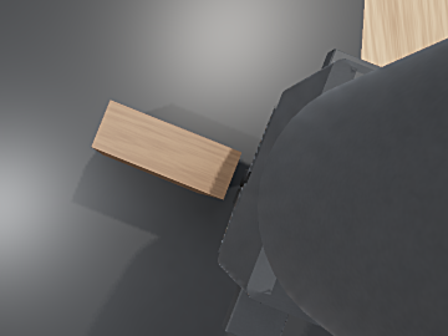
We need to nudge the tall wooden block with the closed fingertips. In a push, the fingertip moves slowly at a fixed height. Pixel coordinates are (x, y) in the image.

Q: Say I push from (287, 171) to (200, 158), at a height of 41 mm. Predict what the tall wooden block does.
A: It slides along with almost no turn.

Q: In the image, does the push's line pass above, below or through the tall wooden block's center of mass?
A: Through it
